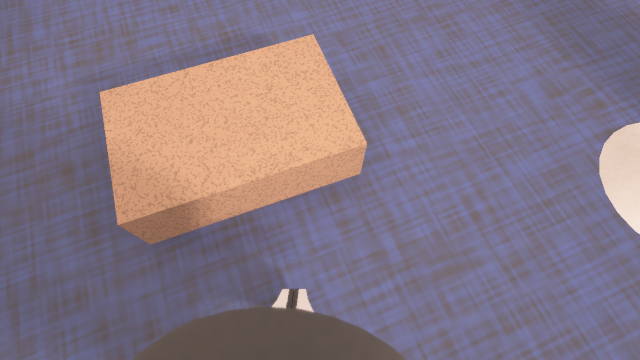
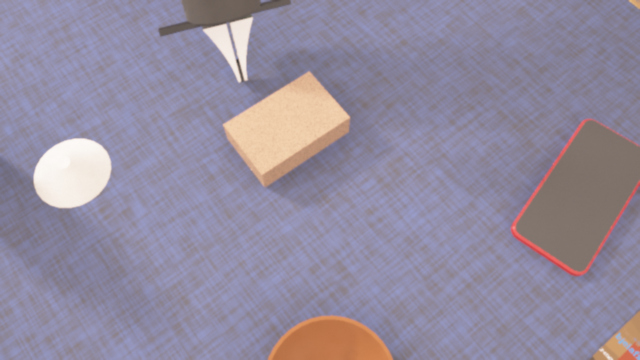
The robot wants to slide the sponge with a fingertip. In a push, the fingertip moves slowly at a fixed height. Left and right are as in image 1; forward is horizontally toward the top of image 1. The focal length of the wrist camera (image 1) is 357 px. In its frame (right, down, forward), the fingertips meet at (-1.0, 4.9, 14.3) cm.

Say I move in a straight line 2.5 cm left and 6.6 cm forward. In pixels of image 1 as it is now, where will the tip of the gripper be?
(246, 157)

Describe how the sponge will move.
It slides along with almost no turn.

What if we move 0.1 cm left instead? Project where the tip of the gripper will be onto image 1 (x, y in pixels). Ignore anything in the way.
(292, 303)
